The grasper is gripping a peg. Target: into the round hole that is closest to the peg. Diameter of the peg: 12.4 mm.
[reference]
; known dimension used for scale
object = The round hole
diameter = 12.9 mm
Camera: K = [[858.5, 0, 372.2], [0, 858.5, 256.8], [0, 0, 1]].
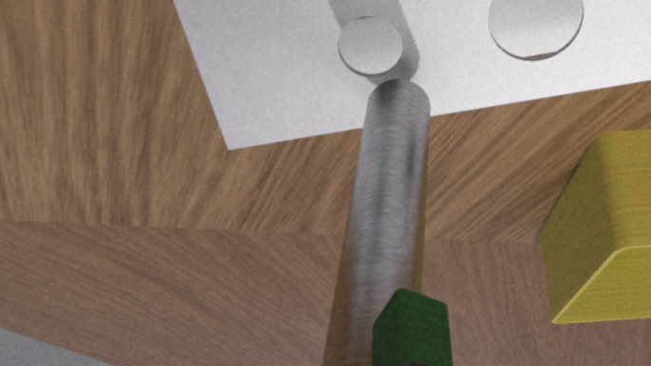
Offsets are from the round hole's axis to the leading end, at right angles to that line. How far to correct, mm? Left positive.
7.3 mm
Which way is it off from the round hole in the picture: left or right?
Right
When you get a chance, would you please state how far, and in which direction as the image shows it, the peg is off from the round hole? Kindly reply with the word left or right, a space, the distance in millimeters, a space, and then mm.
right 7.3 mm
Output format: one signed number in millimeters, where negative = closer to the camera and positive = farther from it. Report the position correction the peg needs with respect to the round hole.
-7.8
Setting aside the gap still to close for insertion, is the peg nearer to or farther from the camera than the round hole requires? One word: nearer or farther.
farther
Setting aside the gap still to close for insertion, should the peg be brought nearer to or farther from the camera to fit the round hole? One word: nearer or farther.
nearer
